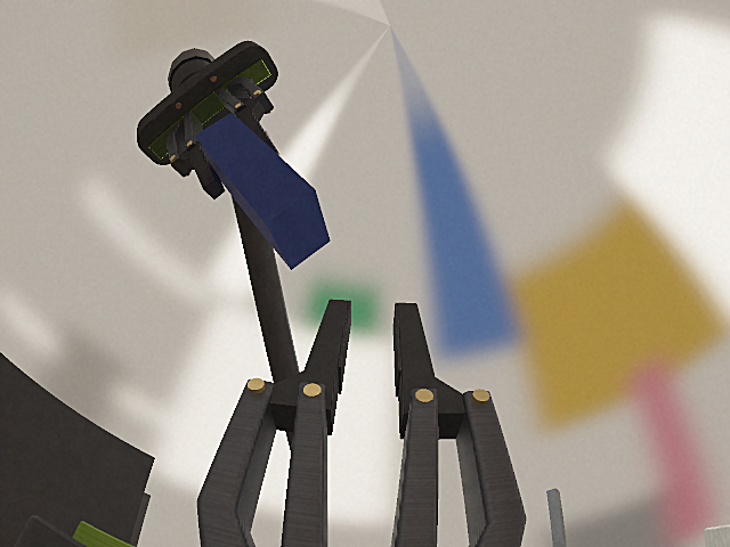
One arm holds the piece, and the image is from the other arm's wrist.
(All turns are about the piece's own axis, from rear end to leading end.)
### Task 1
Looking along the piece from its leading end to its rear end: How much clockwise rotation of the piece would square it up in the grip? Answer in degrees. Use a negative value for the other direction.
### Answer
-11
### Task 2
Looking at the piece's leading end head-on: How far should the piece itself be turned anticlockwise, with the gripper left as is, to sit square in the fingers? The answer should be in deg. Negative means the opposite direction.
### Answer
11
